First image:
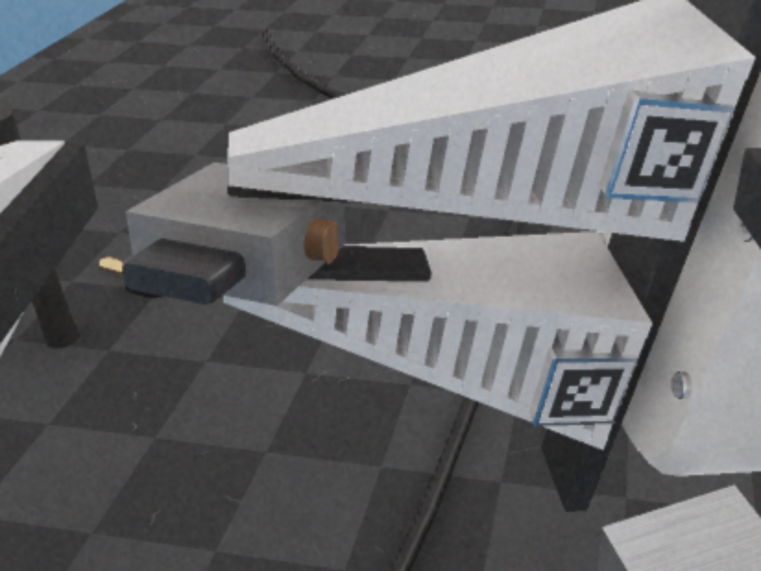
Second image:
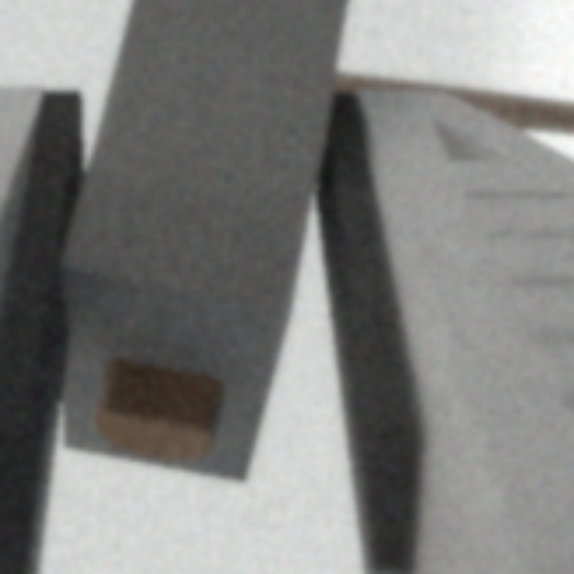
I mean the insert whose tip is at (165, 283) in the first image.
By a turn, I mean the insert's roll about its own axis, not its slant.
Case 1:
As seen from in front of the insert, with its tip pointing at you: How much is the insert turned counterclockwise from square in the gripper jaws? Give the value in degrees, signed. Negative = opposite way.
11
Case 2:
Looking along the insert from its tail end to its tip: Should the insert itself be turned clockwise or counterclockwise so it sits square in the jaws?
Counterclockwise
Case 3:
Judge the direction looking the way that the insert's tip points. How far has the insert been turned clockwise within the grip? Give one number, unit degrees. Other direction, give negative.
11
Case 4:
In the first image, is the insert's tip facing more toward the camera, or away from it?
Toward
